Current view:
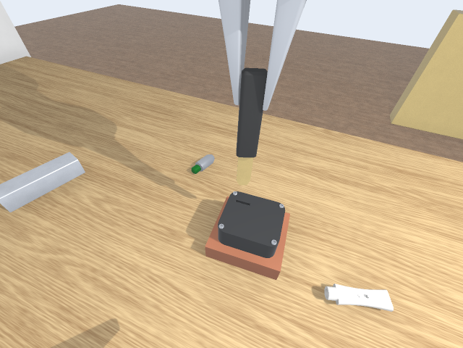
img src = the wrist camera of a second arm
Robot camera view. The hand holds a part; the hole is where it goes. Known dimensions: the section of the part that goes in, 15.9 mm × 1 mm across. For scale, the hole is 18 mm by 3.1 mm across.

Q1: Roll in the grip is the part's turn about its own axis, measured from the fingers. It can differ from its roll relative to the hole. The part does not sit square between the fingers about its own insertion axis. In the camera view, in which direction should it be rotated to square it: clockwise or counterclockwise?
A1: Clockwise
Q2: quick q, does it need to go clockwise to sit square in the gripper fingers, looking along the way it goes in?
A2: yes
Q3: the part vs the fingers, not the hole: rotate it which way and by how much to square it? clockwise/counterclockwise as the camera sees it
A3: clockwise, 18°
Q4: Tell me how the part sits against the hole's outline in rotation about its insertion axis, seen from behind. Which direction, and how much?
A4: Counterclockwise, 18 degrees
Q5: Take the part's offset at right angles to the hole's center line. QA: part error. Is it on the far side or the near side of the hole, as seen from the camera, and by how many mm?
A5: Far side, 3.0 mm
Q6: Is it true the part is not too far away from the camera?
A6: No
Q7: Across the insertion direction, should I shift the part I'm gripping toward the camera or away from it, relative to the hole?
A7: I should shift it toward the camera.
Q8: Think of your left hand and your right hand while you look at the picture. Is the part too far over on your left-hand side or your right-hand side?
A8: It's too far over on the left-hand side.
